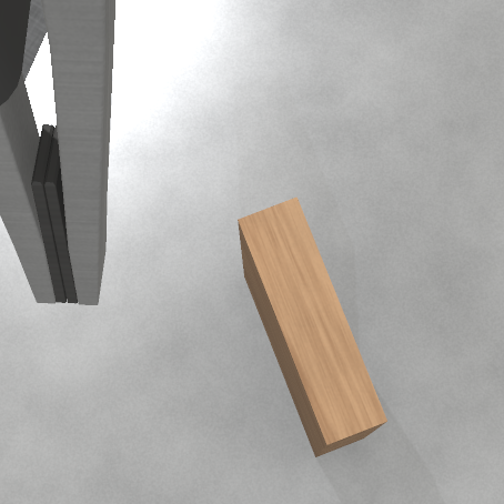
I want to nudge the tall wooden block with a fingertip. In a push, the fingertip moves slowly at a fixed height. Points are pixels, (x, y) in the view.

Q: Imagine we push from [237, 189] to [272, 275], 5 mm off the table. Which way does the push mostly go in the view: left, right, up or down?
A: down

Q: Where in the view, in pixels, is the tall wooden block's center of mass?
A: [307, 340]

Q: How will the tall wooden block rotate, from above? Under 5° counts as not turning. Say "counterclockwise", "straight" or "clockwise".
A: straight
